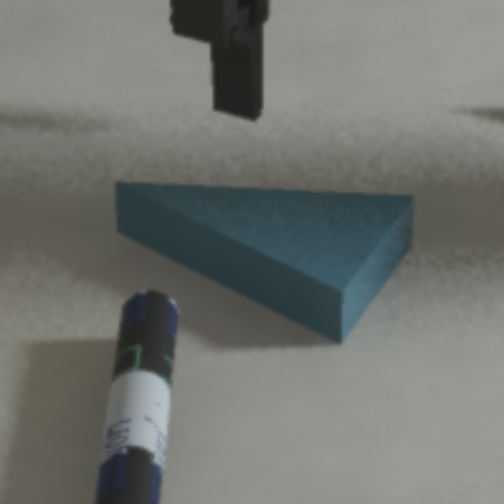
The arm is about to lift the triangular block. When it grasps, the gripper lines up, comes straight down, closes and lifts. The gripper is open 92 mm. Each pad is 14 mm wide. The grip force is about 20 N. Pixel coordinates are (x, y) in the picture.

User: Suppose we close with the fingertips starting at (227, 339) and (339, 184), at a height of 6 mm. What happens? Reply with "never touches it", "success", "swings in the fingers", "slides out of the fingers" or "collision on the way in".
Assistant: success
